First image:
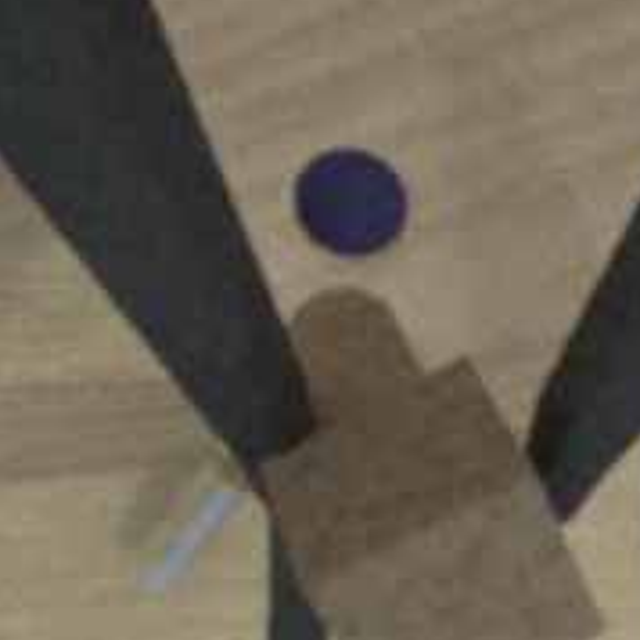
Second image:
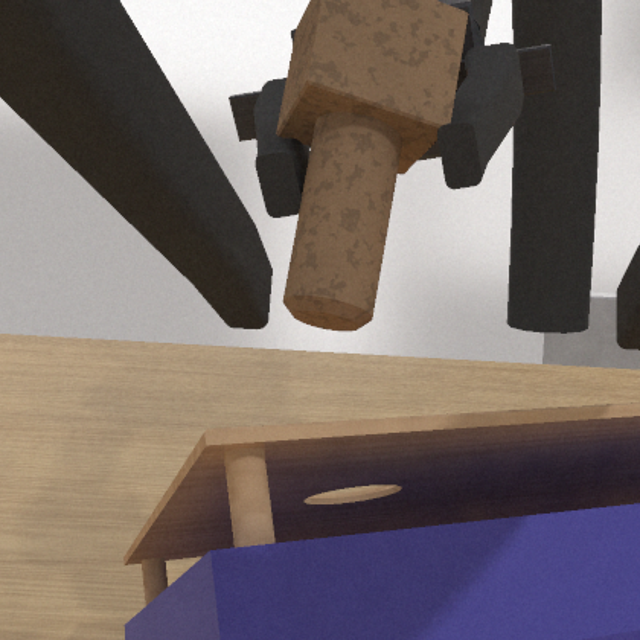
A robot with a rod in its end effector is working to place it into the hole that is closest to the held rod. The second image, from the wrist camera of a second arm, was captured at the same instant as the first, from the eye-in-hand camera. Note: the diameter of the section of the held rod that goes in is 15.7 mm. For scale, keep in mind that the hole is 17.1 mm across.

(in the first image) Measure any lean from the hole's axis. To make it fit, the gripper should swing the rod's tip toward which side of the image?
Right
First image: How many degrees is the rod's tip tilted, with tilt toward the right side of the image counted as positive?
-17°
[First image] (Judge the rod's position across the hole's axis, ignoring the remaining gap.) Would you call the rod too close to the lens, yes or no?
No
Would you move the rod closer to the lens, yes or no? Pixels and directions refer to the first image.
Yes
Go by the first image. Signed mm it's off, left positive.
-1 mm
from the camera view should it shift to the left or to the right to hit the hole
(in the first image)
to the left
